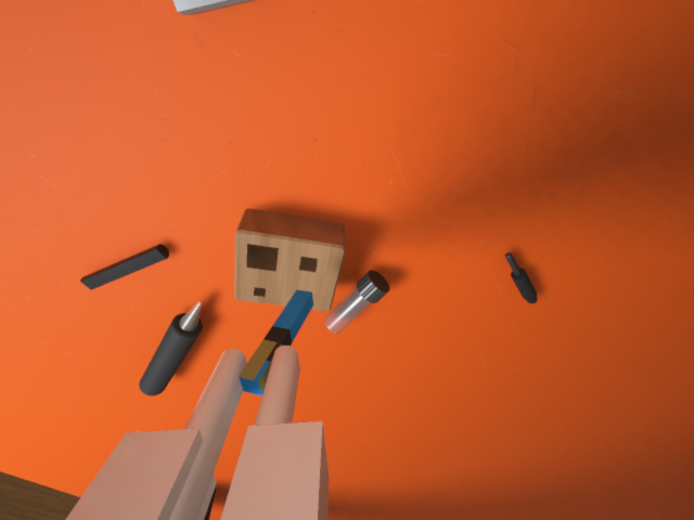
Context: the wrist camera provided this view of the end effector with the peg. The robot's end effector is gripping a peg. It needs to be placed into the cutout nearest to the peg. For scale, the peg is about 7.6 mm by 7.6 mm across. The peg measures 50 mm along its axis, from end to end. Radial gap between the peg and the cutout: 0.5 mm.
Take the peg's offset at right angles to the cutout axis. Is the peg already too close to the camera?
No
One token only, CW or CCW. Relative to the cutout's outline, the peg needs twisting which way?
CW
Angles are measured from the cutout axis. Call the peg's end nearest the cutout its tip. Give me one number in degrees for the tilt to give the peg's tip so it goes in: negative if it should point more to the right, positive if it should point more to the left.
+19°
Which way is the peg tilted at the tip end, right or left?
Right
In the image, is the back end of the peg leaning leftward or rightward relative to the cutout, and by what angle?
Leftward, 19°
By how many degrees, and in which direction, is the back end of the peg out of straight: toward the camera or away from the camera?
2°, toward the camera
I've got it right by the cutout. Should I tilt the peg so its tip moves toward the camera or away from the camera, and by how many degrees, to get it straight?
Tip toward the camera, 2°
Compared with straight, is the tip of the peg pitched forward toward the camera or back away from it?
The tip is pitched back away from the camera.
